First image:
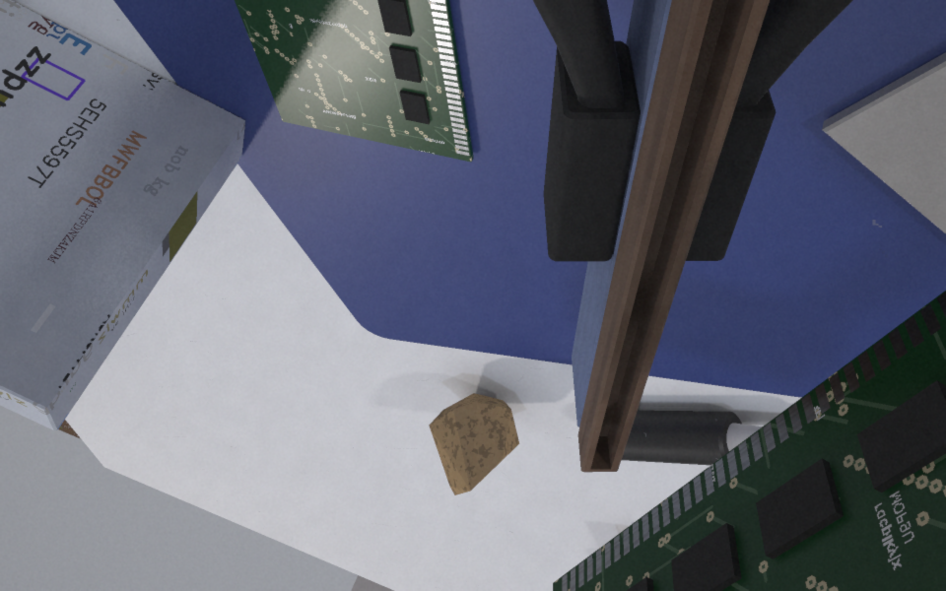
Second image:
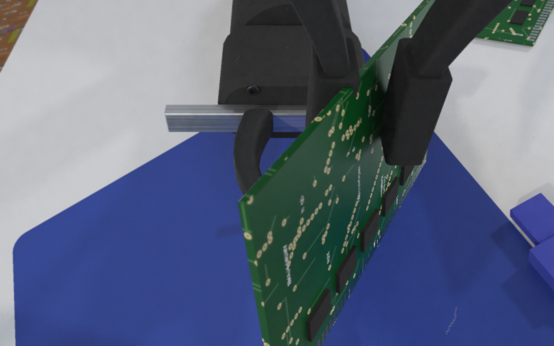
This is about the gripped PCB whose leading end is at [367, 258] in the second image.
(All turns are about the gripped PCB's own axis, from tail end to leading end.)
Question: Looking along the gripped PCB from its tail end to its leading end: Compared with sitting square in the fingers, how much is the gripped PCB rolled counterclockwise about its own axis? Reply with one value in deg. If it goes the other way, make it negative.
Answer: -31
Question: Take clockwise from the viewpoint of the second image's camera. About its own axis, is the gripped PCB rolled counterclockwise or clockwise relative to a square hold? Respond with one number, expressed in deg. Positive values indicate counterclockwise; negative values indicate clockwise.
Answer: -31
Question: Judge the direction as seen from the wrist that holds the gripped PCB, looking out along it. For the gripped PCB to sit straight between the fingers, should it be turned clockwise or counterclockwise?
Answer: counterclockwise
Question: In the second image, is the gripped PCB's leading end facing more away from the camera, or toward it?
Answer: away
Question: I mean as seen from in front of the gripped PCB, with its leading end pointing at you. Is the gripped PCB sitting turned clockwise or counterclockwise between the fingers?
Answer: counterclockwise
